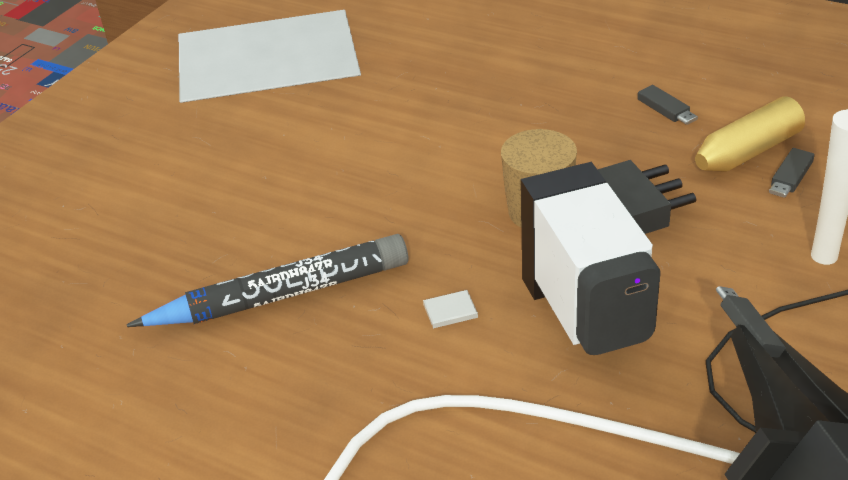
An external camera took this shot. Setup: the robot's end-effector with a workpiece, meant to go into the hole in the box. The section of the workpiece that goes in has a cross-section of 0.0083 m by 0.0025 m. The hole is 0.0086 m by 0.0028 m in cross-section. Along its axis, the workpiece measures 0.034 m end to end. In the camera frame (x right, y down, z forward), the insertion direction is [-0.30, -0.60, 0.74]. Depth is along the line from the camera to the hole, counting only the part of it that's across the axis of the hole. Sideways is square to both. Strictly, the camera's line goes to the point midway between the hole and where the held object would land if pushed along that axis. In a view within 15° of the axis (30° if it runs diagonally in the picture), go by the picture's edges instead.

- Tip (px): x=724, y=289
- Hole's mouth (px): x=636, y=288
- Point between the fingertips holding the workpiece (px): x=750, y=331
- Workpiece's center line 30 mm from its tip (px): x=765, y=343
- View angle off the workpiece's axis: 52°
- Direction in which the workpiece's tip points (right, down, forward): [-0.30, -0.60, 0.74]
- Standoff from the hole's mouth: 5.5 mm
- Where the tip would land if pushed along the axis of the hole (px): x=717, y=280
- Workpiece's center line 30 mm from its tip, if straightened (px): x=765, y=343
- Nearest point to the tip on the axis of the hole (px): x=643, y=298
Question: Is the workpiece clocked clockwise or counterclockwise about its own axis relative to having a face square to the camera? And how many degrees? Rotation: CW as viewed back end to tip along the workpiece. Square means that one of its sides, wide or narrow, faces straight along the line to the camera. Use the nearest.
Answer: Counterclockwise, 30°
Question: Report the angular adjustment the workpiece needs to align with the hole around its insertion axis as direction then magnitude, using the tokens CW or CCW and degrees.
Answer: CCW 29
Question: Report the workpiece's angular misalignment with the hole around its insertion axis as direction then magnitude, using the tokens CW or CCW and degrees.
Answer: CW 29
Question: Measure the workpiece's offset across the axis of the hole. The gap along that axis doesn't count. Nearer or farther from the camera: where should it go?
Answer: nearer
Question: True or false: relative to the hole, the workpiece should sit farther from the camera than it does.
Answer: False
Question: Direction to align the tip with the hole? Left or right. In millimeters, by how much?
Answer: Left, 26.0 mm
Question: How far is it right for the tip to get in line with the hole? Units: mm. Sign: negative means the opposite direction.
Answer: -26.0
